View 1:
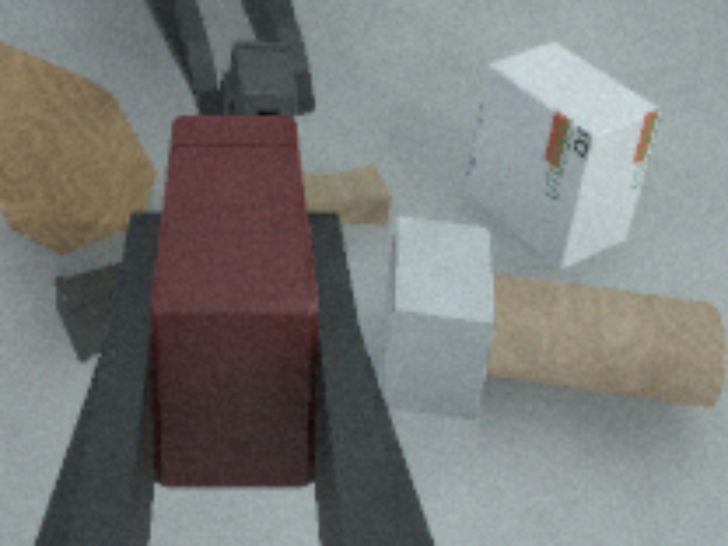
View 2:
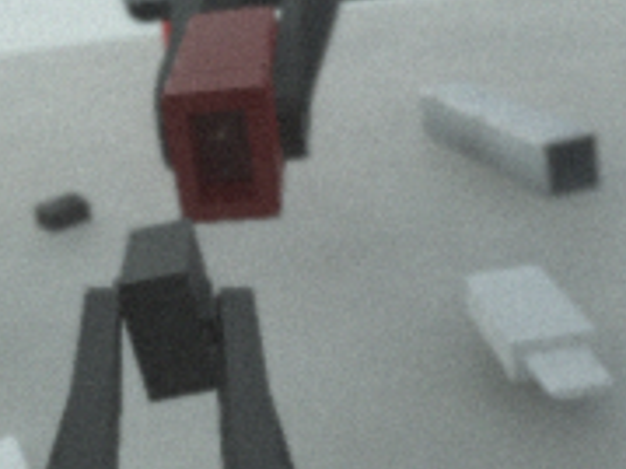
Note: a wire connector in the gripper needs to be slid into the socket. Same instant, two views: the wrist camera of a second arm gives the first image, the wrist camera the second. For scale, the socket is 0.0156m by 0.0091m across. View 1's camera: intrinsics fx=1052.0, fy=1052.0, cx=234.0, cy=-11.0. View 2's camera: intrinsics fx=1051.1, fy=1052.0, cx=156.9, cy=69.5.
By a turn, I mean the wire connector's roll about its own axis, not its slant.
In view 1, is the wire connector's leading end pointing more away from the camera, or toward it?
toward
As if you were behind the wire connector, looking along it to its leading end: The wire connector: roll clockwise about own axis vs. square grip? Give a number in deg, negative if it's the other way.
-14.8
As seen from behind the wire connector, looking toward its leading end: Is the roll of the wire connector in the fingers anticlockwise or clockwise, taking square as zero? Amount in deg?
14.8 degrees anticlockwise
